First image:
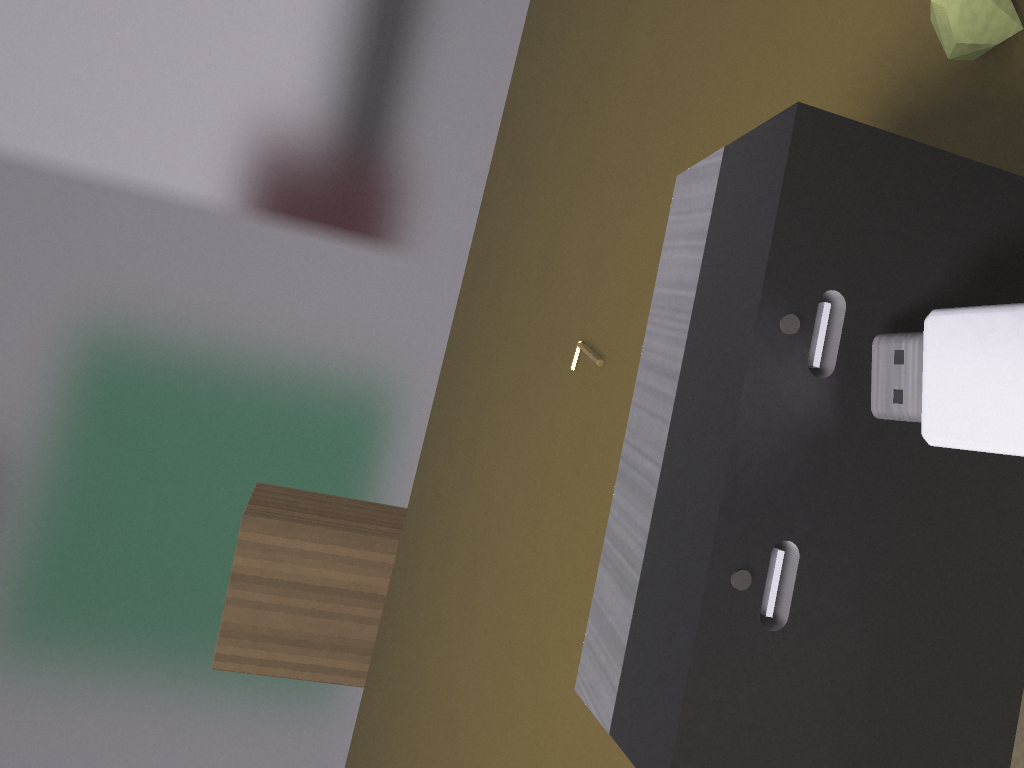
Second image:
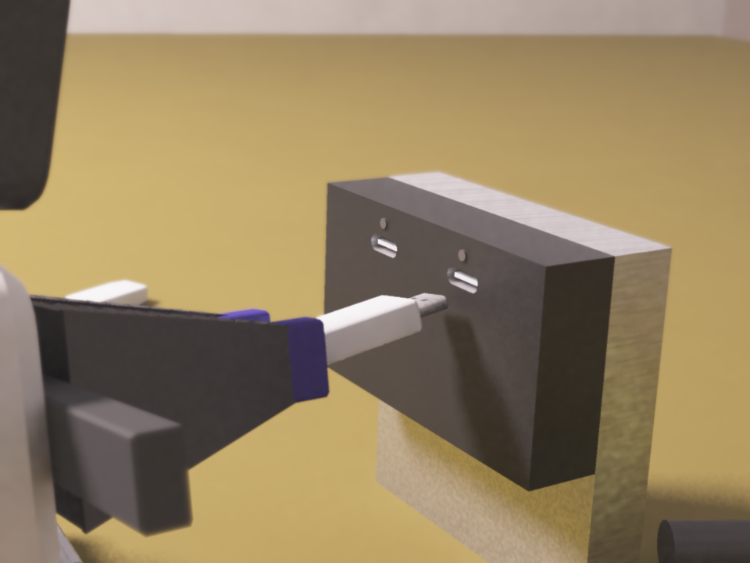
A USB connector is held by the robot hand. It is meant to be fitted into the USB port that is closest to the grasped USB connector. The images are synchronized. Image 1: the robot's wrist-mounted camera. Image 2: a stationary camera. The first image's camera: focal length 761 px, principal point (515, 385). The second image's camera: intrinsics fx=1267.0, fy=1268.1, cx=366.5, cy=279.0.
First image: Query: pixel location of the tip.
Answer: (879, 376)
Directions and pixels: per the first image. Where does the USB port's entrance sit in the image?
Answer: (827, 334)
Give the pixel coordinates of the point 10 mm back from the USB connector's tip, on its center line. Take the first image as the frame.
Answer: (975, 378)
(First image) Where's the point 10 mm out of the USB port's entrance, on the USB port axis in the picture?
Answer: (898, 326)
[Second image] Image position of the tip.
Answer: (435, 300)
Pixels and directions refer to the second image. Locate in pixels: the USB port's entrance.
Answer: (462, 279)
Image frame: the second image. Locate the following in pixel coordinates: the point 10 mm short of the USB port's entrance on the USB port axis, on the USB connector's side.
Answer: (414, 286)
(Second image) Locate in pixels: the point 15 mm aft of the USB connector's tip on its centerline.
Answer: (364, 325)
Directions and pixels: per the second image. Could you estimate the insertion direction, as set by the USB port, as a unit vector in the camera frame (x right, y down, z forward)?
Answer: [0.85, -0.12, 0.52]
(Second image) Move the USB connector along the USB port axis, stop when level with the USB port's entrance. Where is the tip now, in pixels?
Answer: (449, 298)
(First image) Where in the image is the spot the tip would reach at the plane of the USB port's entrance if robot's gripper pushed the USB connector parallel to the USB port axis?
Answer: (858, 376)
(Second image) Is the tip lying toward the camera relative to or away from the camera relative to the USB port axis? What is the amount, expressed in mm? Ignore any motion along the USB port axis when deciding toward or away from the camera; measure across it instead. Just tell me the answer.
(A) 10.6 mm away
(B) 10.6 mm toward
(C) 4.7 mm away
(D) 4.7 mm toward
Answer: C
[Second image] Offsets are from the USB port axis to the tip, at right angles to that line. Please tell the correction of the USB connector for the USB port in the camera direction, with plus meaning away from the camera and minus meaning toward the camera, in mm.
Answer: -4.7 mm
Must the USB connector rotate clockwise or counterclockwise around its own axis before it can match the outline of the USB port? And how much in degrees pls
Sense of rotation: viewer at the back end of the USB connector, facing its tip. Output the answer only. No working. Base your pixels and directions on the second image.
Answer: 12° clockwise
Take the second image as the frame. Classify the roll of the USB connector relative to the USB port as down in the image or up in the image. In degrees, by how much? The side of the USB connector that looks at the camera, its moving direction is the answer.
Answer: 12° up
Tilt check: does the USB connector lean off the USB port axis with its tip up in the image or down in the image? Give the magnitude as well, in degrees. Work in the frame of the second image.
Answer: 9° up
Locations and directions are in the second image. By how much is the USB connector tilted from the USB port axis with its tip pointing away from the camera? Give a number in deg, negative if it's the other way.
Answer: -3
